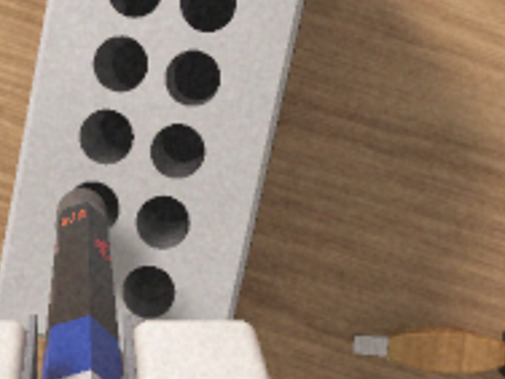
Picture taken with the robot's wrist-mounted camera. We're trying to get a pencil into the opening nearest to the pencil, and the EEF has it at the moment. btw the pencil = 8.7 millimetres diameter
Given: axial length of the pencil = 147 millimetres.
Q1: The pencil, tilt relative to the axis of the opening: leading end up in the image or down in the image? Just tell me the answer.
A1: up

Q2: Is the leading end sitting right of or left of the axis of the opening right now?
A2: left

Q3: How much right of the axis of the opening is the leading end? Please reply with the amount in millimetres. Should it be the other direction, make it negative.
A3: -1.4

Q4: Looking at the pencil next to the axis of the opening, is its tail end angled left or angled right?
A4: right

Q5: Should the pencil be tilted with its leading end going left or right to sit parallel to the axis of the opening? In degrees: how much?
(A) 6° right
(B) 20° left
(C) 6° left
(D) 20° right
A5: A

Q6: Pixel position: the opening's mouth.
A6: [92, 208]

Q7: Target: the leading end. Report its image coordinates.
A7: [81, 212]

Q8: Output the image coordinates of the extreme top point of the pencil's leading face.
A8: [81, 193]

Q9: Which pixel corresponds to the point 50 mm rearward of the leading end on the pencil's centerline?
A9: [81, 271]

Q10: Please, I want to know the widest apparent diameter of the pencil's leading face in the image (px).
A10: 38 px

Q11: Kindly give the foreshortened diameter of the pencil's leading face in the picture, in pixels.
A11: 38 px

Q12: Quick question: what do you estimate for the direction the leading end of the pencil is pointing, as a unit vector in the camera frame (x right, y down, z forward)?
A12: [0.00, -0.27, 0.96]

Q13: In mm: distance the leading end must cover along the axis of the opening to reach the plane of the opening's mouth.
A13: Can't tell exactly from nearly end-on: probably 0 to 17 mm. A side view would settle it.

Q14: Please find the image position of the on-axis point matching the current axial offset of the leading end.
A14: [89, 211]

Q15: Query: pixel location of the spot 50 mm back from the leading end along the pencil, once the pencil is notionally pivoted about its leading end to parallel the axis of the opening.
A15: [44, 251]

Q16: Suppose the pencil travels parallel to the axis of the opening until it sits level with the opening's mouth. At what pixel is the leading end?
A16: [85, 209]
